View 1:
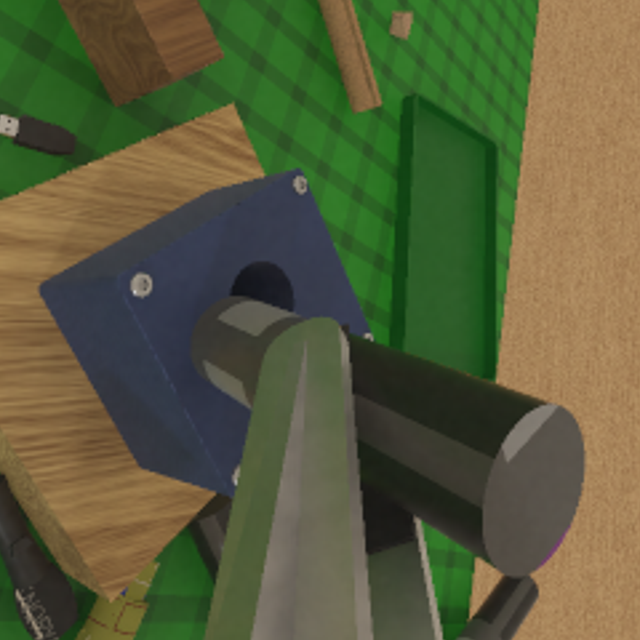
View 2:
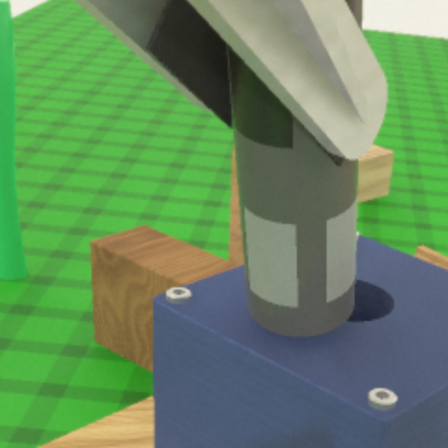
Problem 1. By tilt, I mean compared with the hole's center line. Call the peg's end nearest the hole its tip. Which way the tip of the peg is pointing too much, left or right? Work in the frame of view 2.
It points too much to the right.
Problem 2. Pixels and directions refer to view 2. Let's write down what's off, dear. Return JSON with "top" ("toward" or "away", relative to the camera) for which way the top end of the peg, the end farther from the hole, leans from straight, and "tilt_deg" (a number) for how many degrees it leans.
{"top": "toward", "tilt_deg": 13.6}
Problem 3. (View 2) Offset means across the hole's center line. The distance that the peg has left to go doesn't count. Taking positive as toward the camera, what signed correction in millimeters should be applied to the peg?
-16.5 mm
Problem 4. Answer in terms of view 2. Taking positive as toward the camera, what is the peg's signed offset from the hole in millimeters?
+16.5 mm
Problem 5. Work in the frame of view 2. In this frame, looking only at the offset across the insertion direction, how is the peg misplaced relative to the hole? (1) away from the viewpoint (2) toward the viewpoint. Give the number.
2
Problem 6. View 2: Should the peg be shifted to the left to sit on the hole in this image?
No
